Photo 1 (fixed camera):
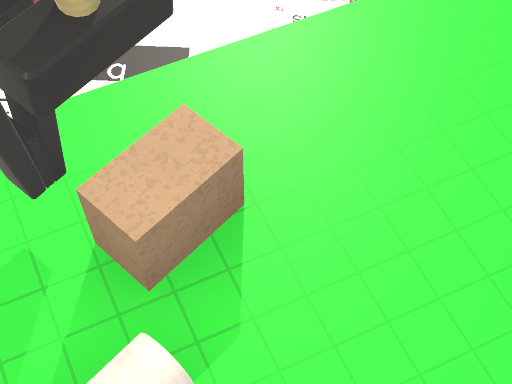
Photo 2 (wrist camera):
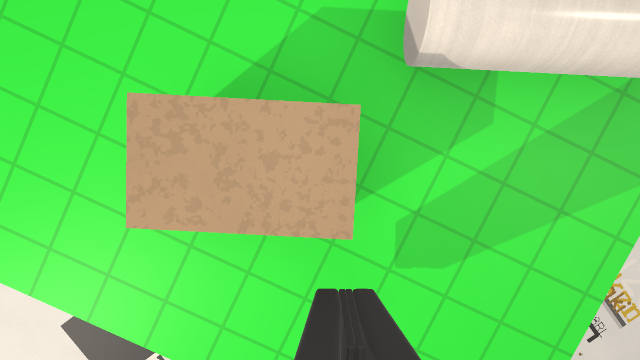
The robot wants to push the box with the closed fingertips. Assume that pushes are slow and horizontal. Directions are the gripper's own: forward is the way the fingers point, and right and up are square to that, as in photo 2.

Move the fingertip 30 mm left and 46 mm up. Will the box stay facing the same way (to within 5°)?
Yes.

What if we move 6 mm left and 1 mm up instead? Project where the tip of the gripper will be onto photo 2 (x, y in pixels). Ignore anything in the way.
(330, 312)

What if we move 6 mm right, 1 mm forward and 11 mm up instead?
(361, 286)

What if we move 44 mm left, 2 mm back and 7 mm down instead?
(231, 336)

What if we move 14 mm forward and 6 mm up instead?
(342, 286)
